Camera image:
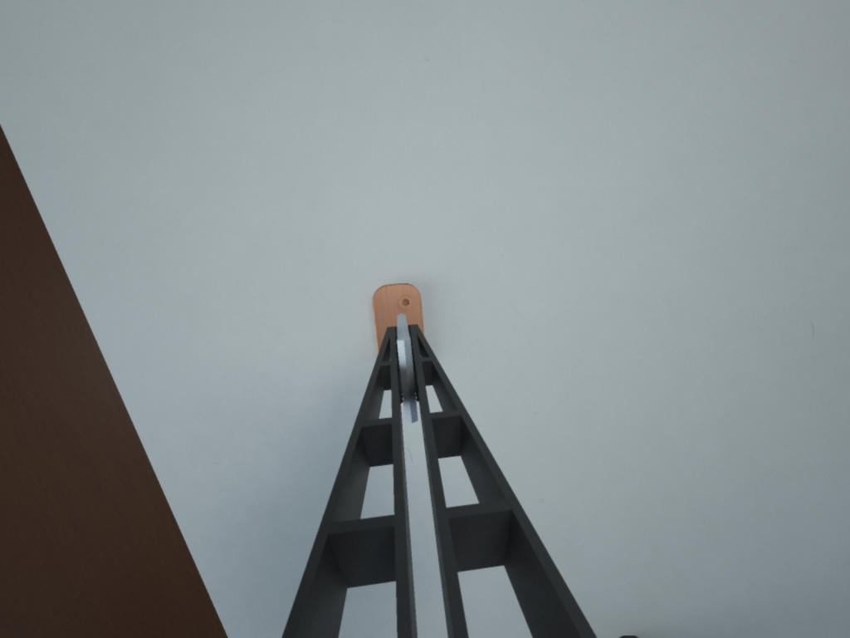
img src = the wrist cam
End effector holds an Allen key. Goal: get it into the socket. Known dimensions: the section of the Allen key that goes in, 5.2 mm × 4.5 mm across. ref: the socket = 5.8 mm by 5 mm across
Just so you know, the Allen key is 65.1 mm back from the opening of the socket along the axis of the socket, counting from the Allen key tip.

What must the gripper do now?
Shift the Allen key 0.0037 m right and 0.0027 m up in the image. Then guide it straight in.
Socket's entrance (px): (405, 302)
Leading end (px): (401, 317)
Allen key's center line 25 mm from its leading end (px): (402, 324)
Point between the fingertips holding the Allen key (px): (402, 331)
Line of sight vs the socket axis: 5.2°
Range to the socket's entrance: 25.8 cm
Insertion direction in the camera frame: [-0.08, -0.13, 0.99]
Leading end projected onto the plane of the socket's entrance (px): (400, 306)
